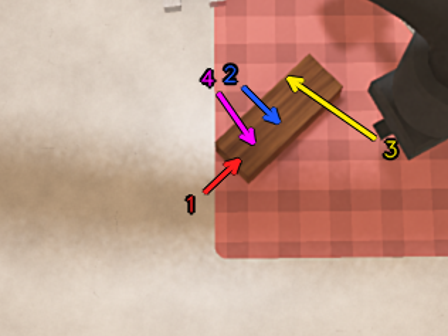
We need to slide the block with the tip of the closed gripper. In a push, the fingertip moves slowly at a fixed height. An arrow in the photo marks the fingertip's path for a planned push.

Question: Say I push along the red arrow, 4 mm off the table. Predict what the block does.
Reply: It slides along with almost no turn.
